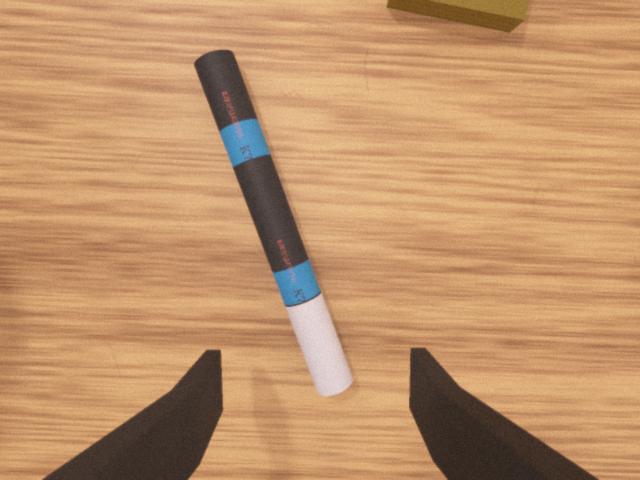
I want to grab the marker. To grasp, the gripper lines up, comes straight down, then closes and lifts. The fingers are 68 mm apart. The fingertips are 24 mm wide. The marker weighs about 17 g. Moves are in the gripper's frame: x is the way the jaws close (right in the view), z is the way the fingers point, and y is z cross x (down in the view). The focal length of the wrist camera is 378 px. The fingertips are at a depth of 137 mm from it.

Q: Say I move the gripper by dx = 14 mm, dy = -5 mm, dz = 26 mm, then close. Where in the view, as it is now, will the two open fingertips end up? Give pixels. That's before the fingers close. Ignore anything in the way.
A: (268, 339) and (426, 337)

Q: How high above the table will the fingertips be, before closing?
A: 4 mm

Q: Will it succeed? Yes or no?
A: Yes
